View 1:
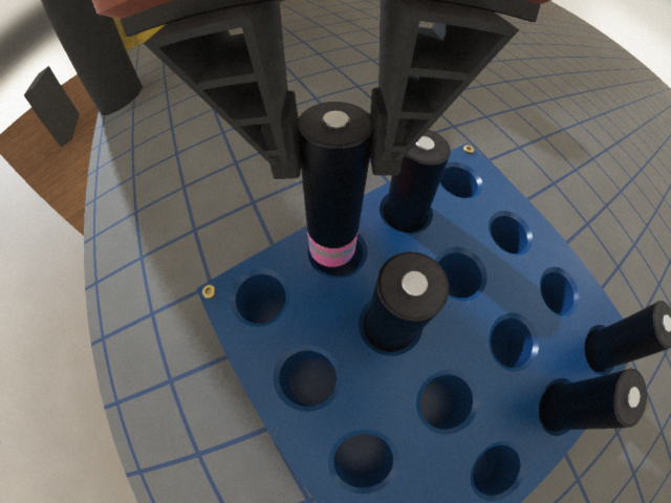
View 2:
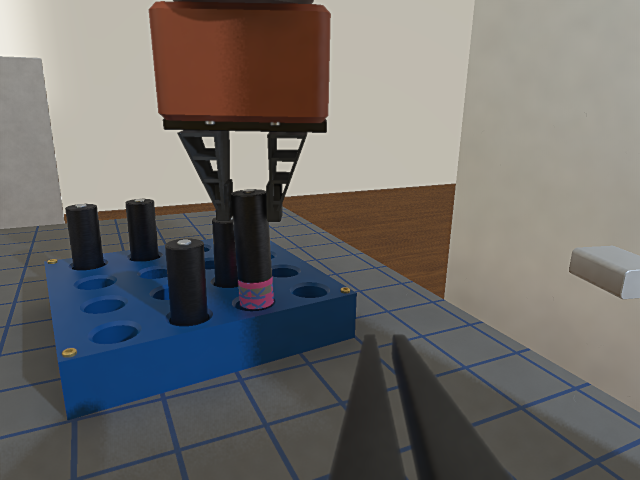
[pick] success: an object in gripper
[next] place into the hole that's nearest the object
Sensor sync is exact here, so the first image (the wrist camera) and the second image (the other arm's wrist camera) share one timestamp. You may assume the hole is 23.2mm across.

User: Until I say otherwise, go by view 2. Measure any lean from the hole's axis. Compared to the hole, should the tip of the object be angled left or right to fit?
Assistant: Left.

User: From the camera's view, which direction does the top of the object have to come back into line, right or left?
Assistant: Right

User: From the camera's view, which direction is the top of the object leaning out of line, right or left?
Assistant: Left

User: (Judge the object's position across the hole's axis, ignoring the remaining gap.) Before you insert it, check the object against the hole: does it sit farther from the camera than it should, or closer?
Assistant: Closer

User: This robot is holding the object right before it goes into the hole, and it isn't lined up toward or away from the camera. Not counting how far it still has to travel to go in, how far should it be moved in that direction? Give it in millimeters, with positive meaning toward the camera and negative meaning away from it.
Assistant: -2.4 mm

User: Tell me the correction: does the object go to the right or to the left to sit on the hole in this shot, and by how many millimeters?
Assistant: To the left, 2.0 millimeters

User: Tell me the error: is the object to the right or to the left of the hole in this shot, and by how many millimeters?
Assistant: To the right, 2.0 millimeters
